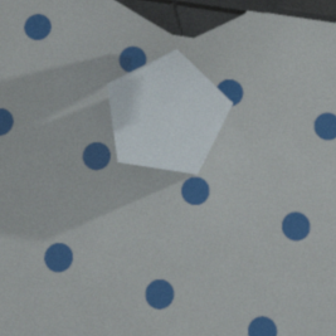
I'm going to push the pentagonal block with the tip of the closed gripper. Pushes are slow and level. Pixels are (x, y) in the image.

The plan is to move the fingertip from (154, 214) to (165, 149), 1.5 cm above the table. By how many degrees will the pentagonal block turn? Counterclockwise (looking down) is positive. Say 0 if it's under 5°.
0
